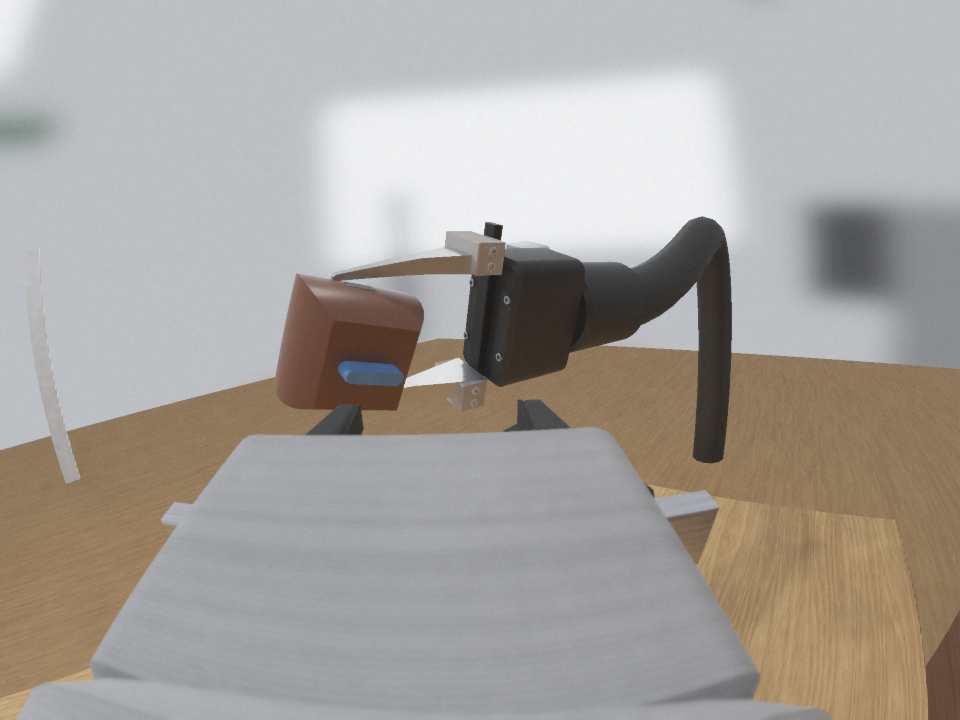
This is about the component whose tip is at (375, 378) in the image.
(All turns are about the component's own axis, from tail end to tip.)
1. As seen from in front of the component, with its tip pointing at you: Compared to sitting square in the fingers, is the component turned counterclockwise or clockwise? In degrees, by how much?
15° clockwise
